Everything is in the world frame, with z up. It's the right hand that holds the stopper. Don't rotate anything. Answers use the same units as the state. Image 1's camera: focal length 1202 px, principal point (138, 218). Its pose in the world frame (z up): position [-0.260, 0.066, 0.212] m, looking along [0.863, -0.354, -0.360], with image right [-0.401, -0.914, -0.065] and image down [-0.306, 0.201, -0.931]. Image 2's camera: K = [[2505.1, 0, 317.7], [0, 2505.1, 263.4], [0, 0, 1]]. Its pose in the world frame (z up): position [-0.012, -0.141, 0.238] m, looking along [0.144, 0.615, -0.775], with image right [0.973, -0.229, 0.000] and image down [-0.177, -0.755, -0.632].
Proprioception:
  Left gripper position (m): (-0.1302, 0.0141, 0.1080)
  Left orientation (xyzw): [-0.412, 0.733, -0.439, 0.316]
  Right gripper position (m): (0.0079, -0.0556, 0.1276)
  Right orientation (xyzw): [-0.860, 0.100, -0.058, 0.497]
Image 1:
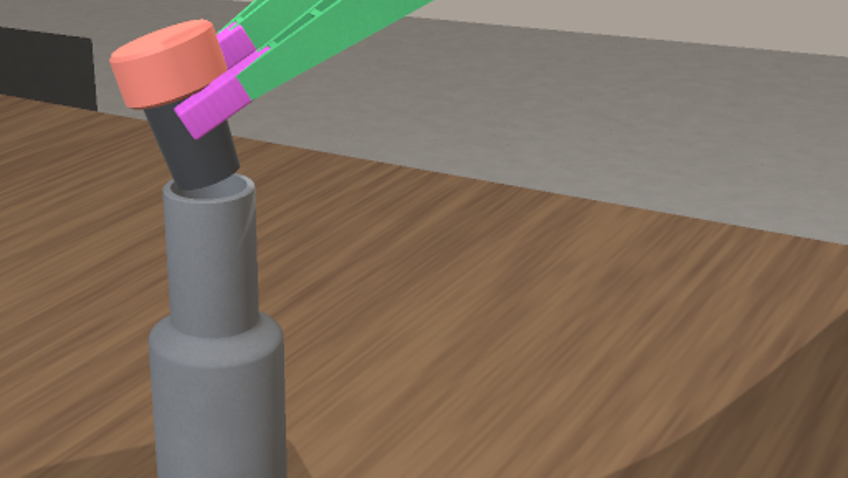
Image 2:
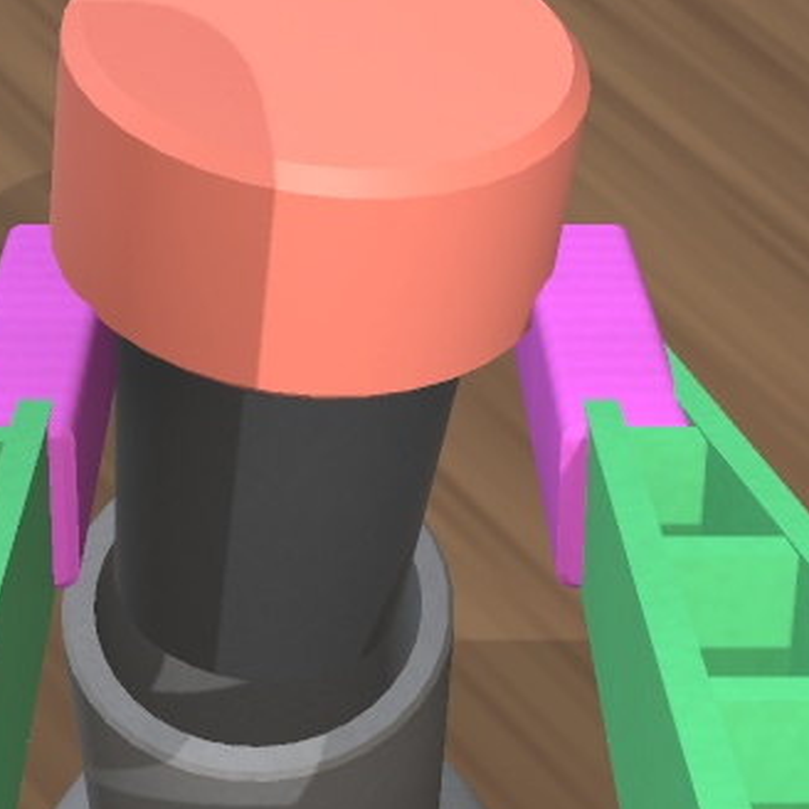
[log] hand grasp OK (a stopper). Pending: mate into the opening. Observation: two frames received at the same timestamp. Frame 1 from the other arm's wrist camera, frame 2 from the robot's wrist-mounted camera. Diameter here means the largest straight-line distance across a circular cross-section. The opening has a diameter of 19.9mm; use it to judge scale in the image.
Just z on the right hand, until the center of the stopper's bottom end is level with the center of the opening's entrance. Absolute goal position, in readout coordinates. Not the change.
(0.0079, -0.0556, 0.1250)
